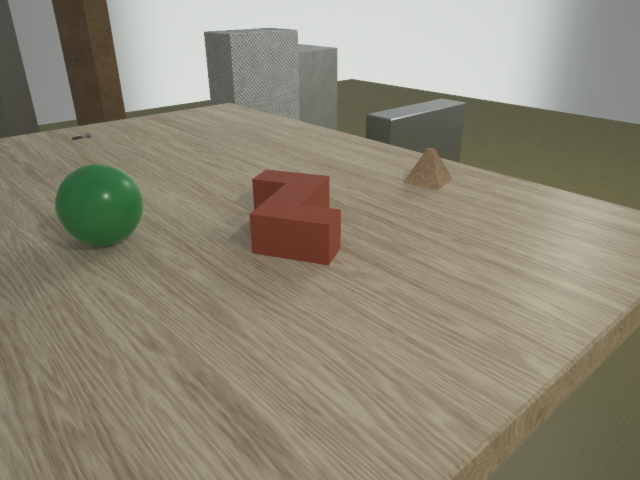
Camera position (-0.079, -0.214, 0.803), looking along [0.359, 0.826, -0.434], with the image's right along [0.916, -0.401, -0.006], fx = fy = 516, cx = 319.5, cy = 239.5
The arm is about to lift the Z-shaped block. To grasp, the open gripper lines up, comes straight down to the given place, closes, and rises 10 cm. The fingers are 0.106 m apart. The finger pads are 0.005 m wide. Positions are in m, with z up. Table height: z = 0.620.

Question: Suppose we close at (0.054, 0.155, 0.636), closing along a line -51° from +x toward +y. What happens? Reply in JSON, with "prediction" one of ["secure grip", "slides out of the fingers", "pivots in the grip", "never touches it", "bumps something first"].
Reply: {"prediction": "secure grip"}
